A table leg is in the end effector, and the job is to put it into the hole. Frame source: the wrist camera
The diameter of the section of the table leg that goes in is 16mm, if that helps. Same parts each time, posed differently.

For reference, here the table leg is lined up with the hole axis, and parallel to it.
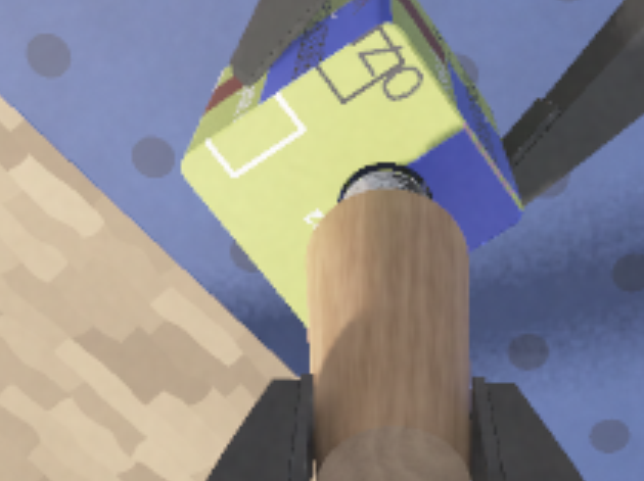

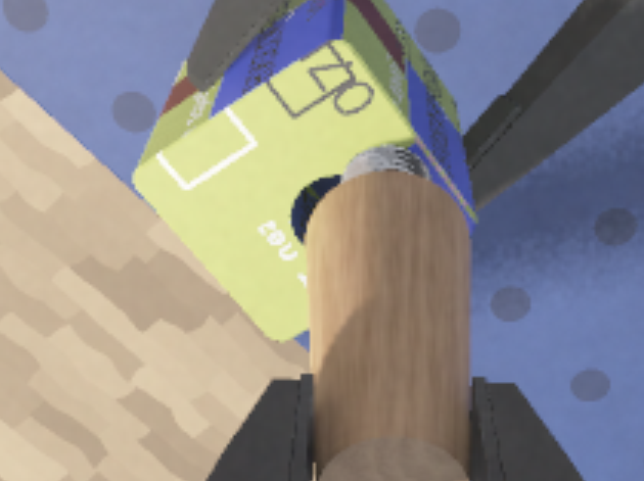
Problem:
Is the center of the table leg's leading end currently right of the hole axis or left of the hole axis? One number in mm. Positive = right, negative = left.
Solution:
8.0
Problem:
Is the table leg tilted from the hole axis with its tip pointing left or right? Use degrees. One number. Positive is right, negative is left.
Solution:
0
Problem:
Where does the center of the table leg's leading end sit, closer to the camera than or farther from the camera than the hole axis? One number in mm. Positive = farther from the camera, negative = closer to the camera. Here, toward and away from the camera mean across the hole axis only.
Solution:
-6.8
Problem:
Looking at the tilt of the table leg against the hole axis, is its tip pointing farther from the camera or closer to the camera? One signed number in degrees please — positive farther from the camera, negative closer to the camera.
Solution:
0

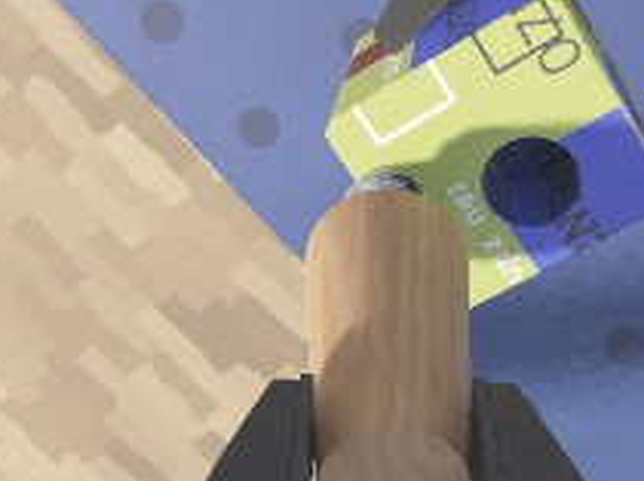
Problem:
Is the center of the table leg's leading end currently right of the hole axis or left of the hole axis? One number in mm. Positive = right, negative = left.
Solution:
-24.6
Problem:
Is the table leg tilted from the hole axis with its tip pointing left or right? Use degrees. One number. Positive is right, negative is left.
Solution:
-5
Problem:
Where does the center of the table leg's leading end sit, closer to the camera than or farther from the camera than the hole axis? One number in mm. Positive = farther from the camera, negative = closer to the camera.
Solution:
5.2
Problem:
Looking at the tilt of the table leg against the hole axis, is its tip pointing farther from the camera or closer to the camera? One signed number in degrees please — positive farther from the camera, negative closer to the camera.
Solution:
1

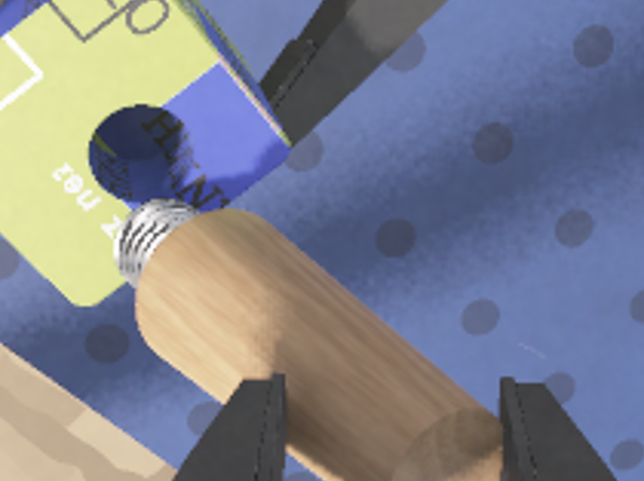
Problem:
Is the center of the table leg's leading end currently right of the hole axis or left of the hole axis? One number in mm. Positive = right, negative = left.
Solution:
0.0
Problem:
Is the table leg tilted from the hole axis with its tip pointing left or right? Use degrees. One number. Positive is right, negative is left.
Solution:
-21
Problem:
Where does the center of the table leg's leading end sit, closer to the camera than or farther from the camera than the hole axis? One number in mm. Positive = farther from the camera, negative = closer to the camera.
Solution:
14.2

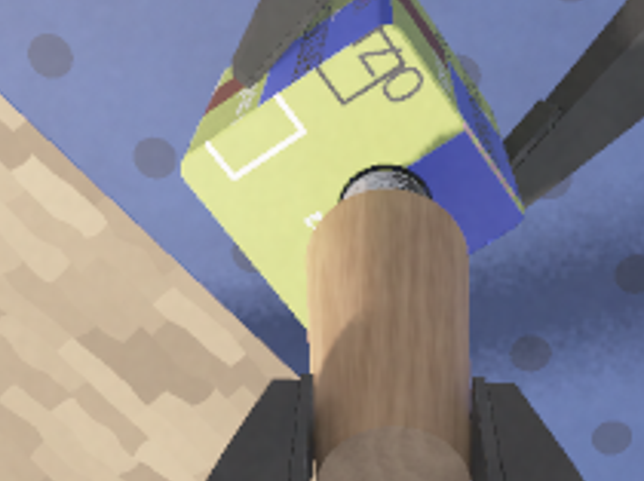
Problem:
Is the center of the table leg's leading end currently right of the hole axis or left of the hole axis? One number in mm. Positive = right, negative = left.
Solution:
0.0
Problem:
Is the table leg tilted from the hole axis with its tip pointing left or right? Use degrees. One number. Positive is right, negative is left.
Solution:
0
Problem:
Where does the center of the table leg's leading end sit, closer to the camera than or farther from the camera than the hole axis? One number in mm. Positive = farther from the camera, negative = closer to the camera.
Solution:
0.0
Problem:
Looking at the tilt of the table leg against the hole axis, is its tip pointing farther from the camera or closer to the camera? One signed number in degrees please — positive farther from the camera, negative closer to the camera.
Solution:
0

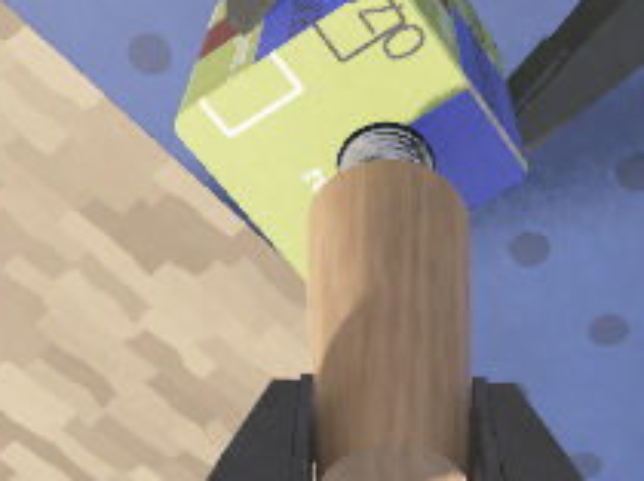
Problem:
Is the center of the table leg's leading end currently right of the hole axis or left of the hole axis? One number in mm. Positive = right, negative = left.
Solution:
0.0
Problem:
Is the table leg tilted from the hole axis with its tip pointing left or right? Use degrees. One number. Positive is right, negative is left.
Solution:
0
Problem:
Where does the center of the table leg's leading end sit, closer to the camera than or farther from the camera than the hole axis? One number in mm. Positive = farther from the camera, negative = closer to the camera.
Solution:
0.1
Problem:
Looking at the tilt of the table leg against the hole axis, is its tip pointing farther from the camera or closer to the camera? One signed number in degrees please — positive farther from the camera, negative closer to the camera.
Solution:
0
